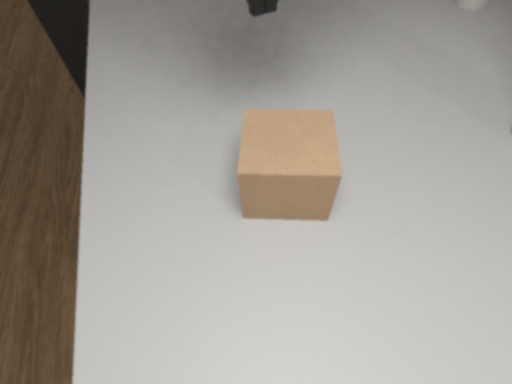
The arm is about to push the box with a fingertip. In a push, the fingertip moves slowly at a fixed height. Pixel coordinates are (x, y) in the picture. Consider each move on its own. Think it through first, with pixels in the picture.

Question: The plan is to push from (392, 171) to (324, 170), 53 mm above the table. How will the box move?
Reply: Center of mass: (286, 166)
Looking along the push, its line passes 22 mm left of the center of mass.
Pushing on the left turns it clockwise.
Answer: It slides, and turns clockwise by about 15° (seen from above).

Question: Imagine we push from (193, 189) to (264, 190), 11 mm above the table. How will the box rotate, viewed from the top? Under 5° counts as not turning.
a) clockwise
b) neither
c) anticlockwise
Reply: Center of mass: (286, 166)
Looking along the push, its line passes 12 mm right of the center of mass.
Pushing on the right turns it counterclockwise.
Answer: c

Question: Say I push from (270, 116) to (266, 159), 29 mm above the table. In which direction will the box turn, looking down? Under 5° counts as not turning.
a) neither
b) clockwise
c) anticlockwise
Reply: Center of mass: (286, 166)
Looking along the push, its line passes 18 mm right of the center of mass.
Pushing on the right turns it counterclockwise.
Answer: c

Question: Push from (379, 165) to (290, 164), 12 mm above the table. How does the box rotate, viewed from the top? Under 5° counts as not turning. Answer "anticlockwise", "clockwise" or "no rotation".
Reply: Center of mass: (286, 166)
Looking along the push, its line passes 19 mm right of the center of mass.
Pushing on the right turns it counterclockwise.
Answer: anticlockwise

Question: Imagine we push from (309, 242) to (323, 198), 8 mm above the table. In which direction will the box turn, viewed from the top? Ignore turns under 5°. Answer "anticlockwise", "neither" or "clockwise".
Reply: Center of mass: (286, 166)
Looking along the push, its line passes 36 mm right of the center of mass.
Pushing on the right turns it counterclockwise.
Answer: anticlockwise

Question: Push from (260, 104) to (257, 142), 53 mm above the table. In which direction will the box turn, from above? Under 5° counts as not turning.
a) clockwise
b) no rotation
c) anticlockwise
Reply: Center of mass: (286, 166)
Looking along the push, its line passes 24 mm right of the center of mass.
Pushing on the right turns it counterclockwise.
Answer: c

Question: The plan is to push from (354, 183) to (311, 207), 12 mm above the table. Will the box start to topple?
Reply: Center of mass: (286, 166)
The push is 12 mm up, and the edge of the base is 43 mm past the center of mass.
Tipping takes table friction over about 3.6, and most tables have less.
Answer: No.

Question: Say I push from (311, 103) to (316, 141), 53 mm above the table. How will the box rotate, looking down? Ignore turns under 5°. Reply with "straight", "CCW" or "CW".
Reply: Center of mass: (286, 166)
Looking along the push, its line passes 23 mm left of the center of mass.
Pushing on the left turns it clockwise.
Answer: CW
